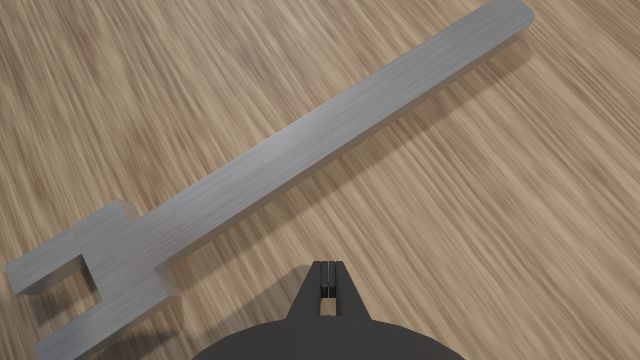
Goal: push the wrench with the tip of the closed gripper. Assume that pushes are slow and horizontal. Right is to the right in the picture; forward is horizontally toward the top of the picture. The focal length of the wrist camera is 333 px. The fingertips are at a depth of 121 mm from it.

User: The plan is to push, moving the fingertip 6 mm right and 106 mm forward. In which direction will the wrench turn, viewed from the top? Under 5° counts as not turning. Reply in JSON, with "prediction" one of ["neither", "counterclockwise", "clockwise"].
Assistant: {"prediction": "counterclockwise"}

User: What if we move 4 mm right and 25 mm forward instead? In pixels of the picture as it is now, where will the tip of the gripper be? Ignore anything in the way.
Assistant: (338, 199)
